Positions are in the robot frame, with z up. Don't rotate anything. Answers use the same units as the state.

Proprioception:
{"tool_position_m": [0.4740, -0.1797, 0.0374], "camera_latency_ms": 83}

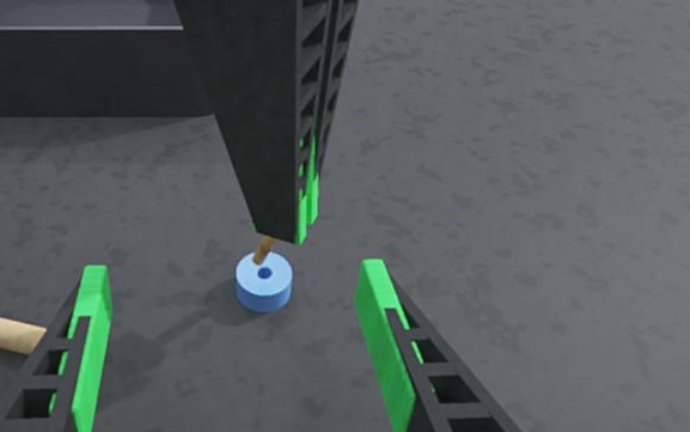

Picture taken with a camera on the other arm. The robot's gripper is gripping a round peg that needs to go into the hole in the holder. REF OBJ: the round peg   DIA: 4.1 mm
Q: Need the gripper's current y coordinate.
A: -0.1797 m
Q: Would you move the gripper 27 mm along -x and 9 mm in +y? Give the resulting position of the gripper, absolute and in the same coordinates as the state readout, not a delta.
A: [0.4470, -0.1707, 0.0374]
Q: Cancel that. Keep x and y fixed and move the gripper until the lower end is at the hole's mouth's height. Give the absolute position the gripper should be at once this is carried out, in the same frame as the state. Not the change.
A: [0.4740, -0.1797, 0.0303]
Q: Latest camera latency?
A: 83 ms
